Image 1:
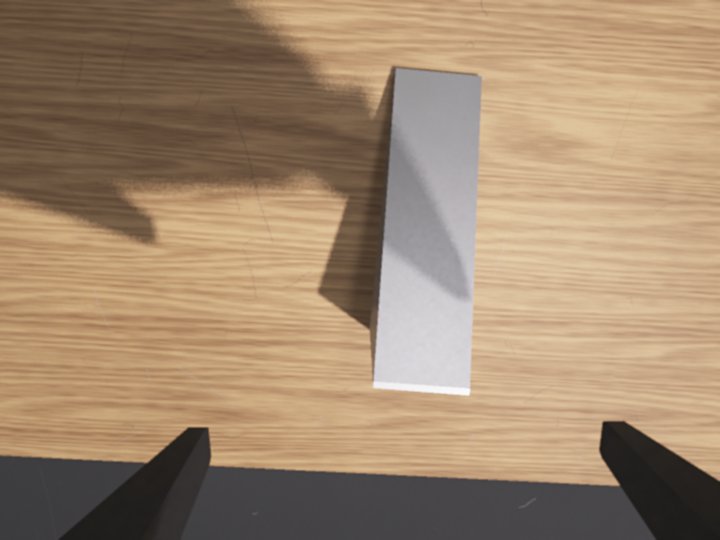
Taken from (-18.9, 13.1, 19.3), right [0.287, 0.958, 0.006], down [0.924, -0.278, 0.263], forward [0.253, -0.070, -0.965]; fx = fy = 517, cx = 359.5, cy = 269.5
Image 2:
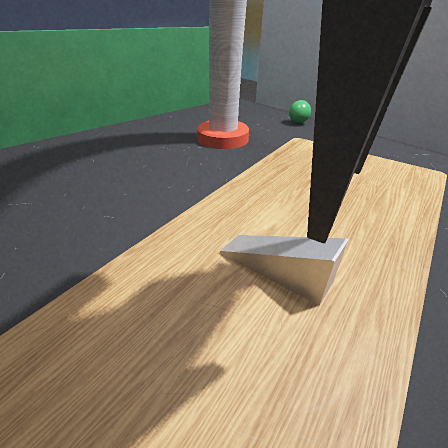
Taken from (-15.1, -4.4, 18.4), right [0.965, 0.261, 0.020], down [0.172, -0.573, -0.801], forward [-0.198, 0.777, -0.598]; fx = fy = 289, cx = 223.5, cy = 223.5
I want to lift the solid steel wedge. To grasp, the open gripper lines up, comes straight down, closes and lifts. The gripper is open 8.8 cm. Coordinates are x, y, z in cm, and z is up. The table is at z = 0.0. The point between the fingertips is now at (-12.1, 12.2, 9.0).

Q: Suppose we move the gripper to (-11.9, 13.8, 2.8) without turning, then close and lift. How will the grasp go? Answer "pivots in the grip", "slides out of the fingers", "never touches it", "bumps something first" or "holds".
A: holds

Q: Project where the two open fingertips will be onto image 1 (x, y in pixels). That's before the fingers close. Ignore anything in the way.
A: (305, 328) and (564, 324)

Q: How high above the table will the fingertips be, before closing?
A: 2.8 cm

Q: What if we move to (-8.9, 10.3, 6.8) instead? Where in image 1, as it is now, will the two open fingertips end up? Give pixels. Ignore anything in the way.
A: (208, 506) and (516, 502)

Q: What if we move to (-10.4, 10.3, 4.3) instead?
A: (212, 416) and (483, 412)

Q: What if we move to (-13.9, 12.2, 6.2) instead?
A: (214, 324) and (541, 320)

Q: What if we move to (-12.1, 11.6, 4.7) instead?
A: (229, 364) and (515, 360)

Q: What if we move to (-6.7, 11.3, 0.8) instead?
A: (292, 441) and (508, 437)

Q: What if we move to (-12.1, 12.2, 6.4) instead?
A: (233, 387) and (555, 382)
